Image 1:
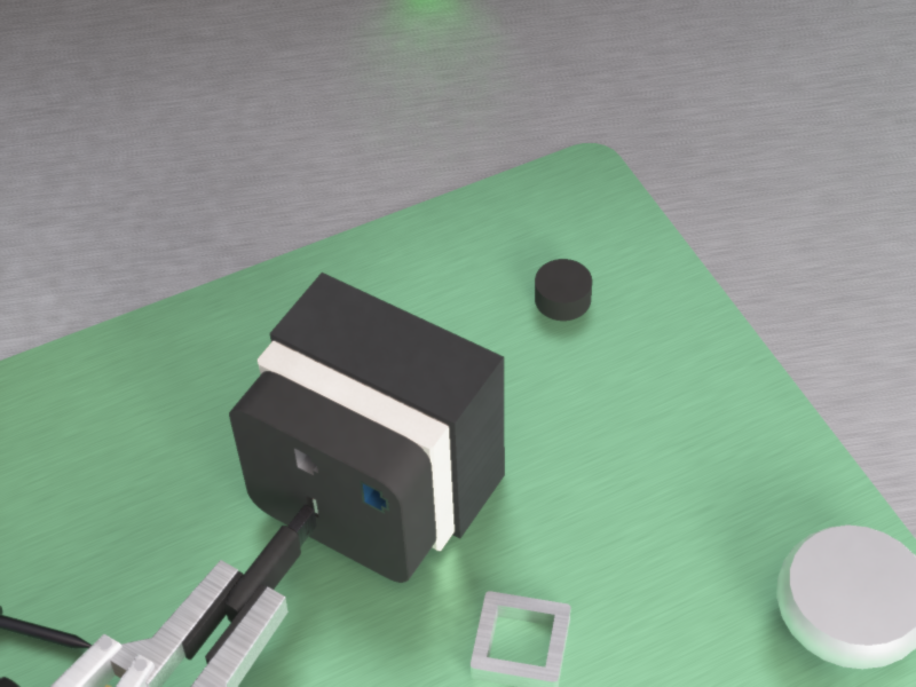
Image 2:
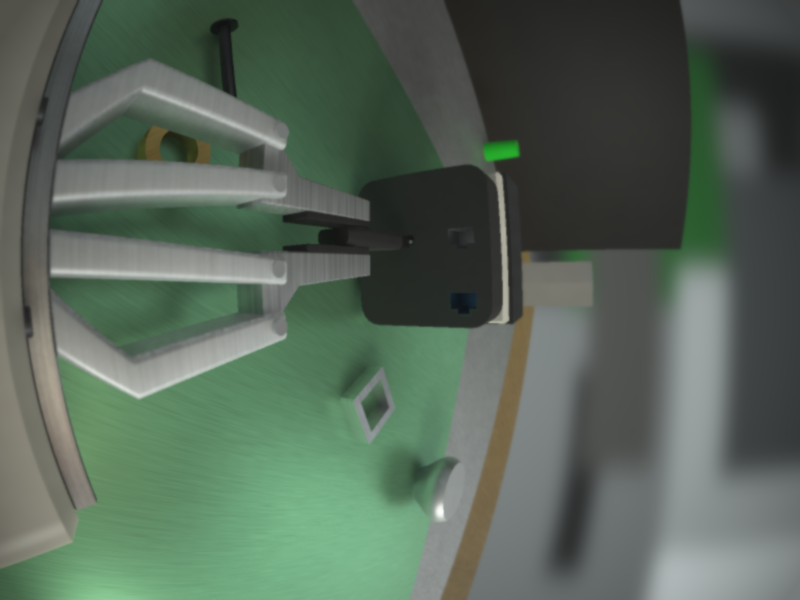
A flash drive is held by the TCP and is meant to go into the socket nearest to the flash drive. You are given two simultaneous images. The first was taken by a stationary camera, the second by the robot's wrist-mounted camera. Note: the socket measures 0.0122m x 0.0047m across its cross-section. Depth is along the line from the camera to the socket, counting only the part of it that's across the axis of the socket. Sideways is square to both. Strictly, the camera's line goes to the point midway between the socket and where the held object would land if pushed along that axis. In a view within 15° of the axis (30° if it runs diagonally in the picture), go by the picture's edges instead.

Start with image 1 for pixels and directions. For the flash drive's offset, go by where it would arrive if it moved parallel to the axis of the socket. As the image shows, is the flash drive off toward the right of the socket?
Yes
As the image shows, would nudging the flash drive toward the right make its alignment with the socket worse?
Yes
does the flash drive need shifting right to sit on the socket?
no
